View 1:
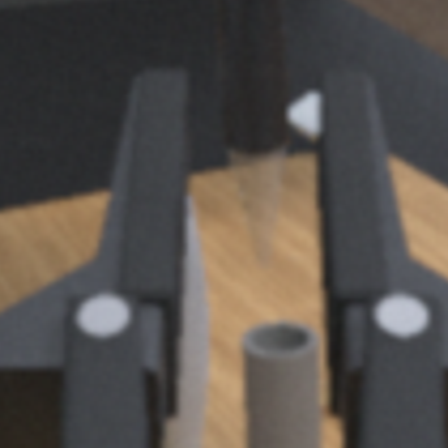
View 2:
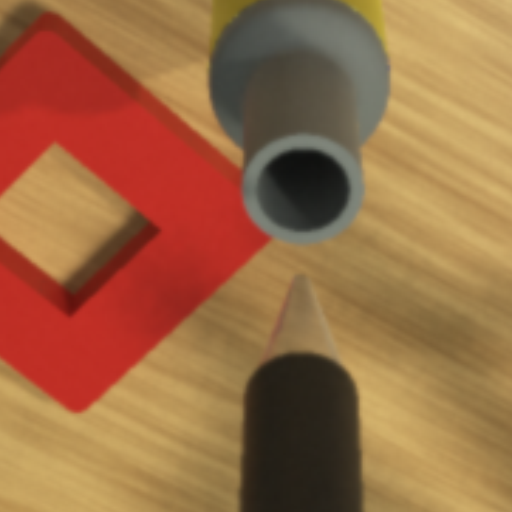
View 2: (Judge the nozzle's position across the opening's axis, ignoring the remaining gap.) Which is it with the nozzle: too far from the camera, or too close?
Too far from the camera, 3.7 mm.
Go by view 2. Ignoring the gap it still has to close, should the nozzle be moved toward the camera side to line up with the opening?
Yes
